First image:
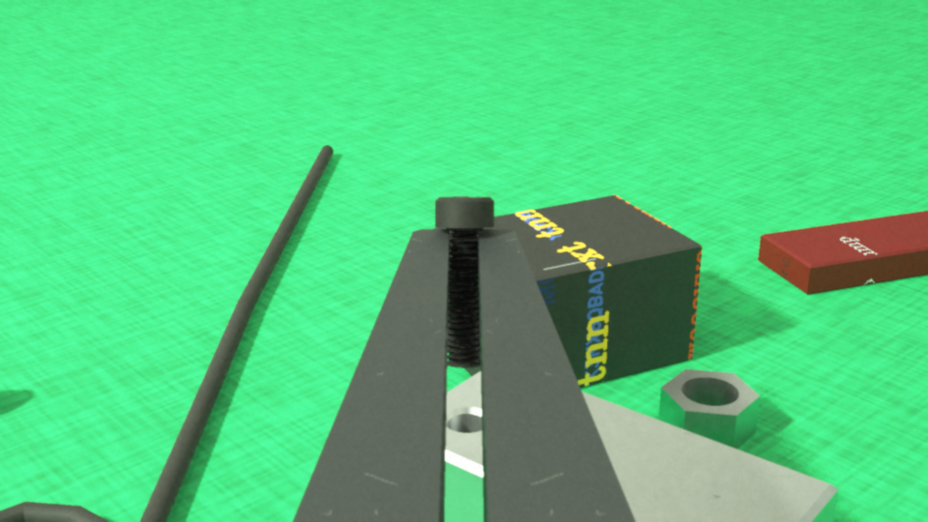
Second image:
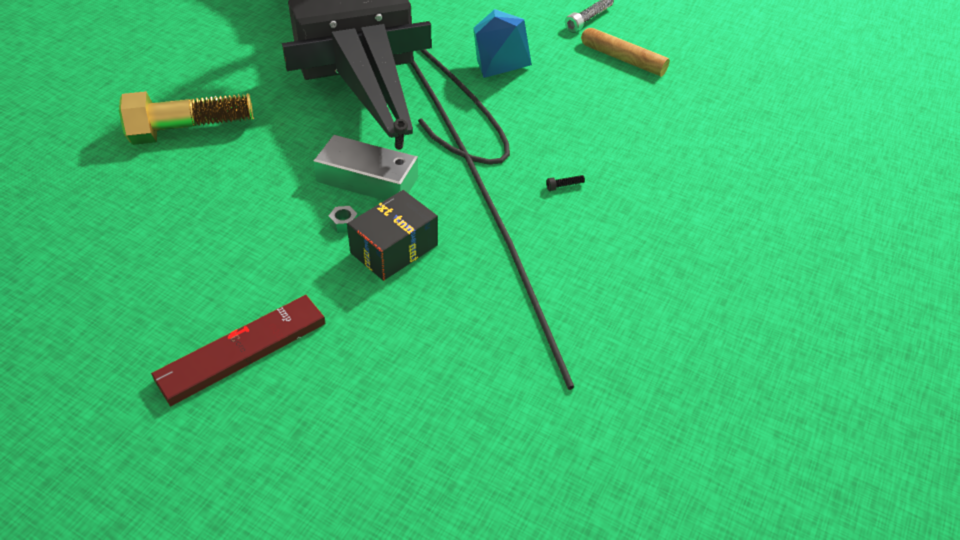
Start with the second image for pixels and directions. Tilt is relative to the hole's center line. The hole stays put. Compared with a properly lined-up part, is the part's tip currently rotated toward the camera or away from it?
The tip is rotated 19° away from the camera.
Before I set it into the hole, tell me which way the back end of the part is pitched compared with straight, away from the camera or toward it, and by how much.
Toward the camera by 19°
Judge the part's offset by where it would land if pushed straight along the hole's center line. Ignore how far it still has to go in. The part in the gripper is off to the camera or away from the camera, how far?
Away from the camera, 1.9 mm.
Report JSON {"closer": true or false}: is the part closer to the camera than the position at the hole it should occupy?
{"closer": false}
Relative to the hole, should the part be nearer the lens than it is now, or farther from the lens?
Nearer
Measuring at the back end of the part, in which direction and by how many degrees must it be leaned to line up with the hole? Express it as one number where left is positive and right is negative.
+4°
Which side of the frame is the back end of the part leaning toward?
Right
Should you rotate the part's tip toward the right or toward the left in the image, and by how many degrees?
Toward the right, 4°
